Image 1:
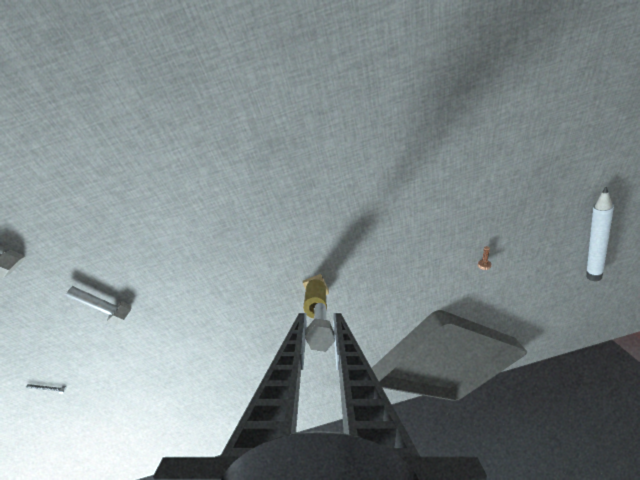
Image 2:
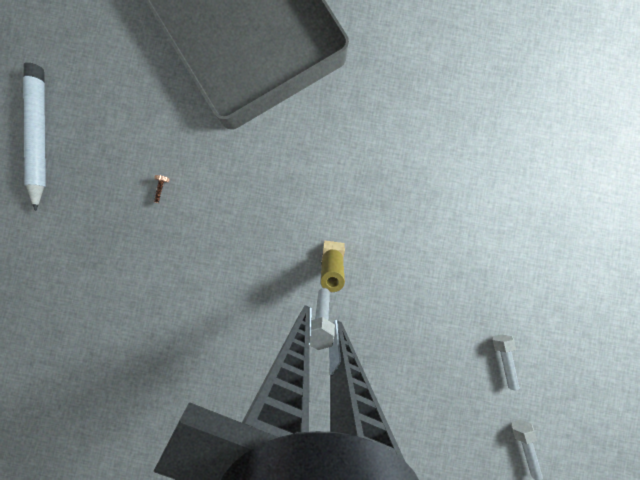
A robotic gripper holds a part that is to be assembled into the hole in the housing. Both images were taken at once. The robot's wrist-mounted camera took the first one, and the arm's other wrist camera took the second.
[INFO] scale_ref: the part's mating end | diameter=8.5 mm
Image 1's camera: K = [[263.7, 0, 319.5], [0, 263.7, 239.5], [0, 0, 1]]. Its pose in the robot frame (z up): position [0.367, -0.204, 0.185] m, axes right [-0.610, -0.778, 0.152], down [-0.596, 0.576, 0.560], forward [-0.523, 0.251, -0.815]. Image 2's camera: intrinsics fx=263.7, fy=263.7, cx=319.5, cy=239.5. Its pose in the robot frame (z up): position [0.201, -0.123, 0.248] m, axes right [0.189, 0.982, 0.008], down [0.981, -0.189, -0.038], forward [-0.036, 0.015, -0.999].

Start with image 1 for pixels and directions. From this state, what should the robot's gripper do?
Swing the part's tail end 3.0° further from the camera, pivoting on its tip. Move the part 4.1 mm to the left and 5.3 mm further from the camera. Then guide it straight in.
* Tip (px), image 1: (320, 308)
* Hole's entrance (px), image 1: (315, 308)
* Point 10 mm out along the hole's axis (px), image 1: (314, 314)
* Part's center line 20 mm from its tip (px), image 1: (320, 320)
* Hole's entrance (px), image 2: (332, 282)
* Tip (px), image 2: (323, 293)
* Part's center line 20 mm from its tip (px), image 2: (322, 311)
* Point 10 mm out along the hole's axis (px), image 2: (332, 289)
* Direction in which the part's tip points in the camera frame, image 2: [0.07, -0.42, 0.90]
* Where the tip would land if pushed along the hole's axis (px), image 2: (324, 284)
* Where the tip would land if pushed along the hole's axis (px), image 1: (320, 301)
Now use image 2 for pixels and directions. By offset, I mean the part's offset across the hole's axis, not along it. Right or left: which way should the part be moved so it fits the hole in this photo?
right
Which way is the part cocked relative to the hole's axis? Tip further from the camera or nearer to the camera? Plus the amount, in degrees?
Nearer, 2.9°
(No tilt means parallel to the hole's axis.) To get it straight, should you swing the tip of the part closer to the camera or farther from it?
farther
